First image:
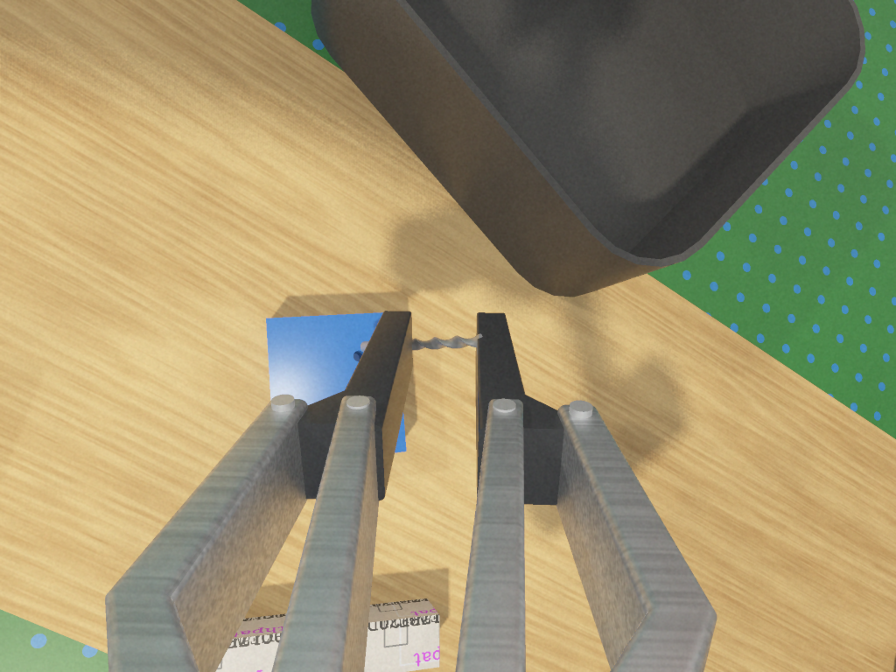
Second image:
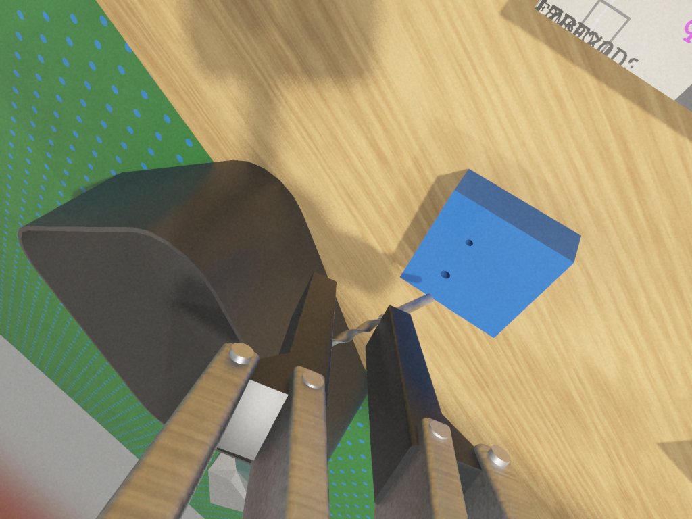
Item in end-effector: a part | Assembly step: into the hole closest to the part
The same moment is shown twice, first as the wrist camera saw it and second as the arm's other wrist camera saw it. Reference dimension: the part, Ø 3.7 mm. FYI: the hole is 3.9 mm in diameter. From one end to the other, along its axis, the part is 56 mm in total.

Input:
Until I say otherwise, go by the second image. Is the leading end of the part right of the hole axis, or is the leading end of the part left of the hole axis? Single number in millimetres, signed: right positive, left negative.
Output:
-1
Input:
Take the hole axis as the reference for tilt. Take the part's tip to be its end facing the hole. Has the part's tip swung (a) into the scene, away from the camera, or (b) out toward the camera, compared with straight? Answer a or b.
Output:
a
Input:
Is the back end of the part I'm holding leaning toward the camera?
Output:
Yes.
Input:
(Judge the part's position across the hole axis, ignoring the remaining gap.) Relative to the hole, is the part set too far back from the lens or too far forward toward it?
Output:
Too far back from the lens, 2 mm.
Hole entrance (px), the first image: [358, 356]
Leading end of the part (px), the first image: [364, 346]
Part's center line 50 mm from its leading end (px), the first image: [465, 341]
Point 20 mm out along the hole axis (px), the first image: [366, 351]
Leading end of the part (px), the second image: [430, 297]
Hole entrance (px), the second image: [445, 274]
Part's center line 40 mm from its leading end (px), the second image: [348, 335]
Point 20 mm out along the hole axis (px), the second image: [426, 308]
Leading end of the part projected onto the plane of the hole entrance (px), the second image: [441, 277]
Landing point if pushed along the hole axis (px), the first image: [359, 349]
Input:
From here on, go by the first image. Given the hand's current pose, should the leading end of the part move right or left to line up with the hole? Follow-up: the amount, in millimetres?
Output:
0 mm
